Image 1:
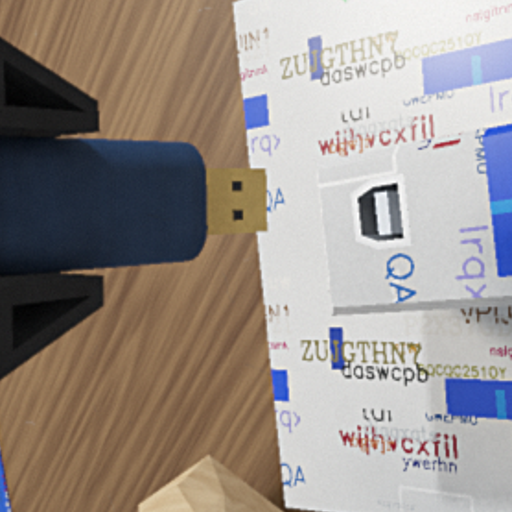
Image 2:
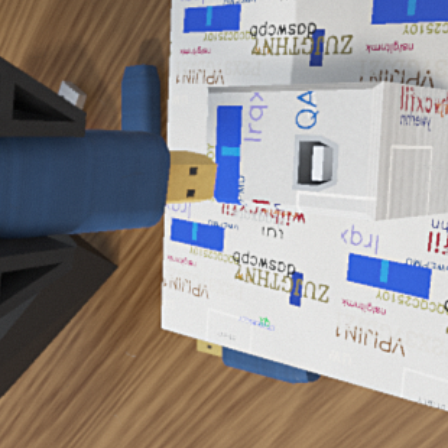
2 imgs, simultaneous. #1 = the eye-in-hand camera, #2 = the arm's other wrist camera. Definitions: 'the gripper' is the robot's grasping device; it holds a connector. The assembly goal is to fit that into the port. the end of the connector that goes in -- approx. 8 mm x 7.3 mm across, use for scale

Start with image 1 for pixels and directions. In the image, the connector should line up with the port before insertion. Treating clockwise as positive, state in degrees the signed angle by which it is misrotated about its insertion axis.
+6.5°
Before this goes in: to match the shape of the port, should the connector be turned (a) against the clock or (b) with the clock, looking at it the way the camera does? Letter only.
a
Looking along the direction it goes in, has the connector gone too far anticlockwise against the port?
No
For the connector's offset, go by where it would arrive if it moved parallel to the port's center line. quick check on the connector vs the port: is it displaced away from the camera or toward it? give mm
toward the camera, 1.2 mm
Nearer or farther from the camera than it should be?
nearer
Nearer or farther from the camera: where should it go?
farther
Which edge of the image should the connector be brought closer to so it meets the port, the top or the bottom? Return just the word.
bottom
